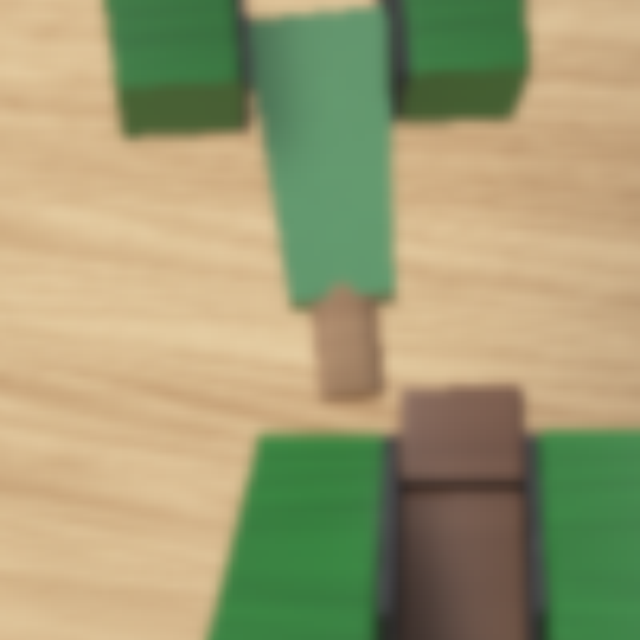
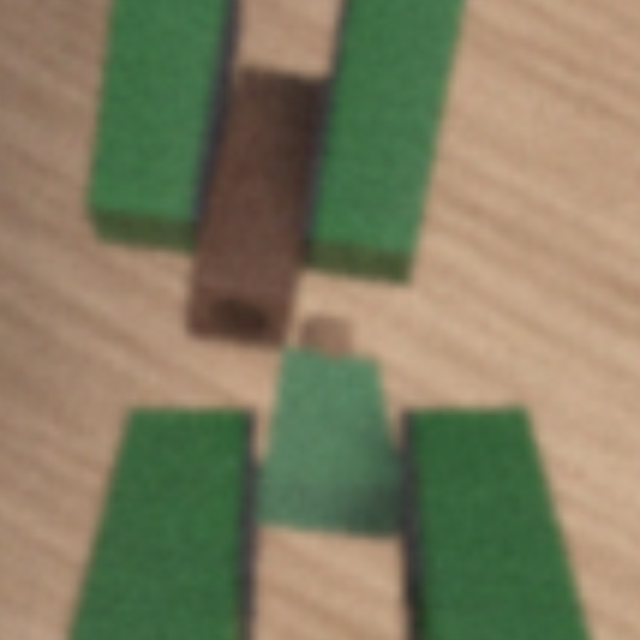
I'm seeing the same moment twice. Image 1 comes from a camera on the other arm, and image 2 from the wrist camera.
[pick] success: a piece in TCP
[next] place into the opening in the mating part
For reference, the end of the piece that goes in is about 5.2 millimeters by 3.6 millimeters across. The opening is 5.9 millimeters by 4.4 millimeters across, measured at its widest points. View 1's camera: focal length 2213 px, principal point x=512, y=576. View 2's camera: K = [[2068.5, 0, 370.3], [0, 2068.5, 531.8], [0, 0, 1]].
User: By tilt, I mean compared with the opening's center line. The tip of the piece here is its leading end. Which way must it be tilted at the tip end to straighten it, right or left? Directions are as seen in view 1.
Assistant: left
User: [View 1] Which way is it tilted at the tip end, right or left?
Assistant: right
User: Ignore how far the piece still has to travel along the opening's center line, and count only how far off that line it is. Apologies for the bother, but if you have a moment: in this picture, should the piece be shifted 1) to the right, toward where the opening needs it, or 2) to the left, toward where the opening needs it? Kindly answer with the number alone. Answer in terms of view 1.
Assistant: 1
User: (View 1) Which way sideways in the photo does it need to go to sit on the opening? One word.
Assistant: right
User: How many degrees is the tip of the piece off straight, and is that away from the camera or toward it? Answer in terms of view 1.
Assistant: 20°, away from the camera
